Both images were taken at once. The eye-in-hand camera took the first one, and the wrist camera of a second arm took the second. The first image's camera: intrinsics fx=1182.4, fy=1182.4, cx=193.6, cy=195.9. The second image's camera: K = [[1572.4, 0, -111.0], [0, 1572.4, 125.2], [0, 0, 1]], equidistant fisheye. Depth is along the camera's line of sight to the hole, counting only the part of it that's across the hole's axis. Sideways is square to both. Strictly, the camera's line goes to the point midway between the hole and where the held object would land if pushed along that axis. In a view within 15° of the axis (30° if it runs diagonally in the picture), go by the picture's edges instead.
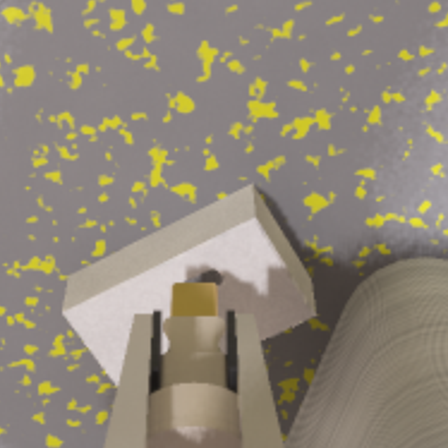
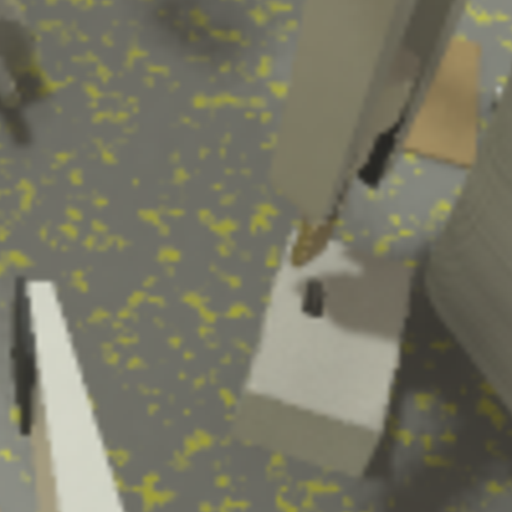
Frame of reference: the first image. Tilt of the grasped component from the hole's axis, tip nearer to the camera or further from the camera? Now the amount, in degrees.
0°
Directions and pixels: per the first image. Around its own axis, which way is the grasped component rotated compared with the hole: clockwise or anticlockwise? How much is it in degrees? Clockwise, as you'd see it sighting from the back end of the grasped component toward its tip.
30° clockwise
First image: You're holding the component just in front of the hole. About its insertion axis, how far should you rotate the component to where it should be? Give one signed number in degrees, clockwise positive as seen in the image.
-30°
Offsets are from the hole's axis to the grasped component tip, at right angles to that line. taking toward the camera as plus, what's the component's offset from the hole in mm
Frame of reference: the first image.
+4.3 mm
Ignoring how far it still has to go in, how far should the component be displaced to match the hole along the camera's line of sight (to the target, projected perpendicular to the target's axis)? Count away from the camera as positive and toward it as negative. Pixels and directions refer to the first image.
+4.3 mm
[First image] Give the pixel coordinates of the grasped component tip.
(194, 289)
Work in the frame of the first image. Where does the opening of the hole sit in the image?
(199, 286)
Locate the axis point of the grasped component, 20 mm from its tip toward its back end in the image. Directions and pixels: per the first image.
(194, 353)
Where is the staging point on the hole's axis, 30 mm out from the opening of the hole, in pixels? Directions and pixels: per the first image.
(199, 380)
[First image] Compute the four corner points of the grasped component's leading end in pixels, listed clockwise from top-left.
(172, 282), (216, 282), (216, 295), (172, 295)
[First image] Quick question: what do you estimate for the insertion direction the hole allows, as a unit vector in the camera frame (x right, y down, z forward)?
[0.00, -0.46, 0.89]
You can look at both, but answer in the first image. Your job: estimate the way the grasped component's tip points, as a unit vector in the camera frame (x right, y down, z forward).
[0.00, -0.47, 0.88]
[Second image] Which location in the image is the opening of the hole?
(315, 297)
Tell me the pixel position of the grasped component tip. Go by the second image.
(306, 255)
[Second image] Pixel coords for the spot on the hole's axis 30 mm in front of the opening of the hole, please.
(360, 180)
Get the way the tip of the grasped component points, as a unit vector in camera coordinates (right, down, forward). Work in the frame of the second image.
[-0.08, 0.73, 0.68]
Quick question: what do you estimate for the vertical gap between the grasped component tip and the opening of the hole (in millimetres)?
8.0
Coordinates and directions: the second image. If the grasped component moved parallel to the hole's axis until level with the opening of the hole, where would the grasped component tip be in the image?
(295, 285)
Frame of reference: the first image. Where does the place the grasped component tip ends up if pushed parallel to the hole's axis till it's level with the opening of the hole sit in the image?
(194, 266)
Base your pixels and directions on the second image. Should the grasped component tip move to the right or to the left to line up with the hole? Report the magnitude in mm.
4.3 mm right
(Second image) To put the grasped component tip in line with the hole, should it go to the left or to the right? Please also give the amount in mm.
4.3 mm right
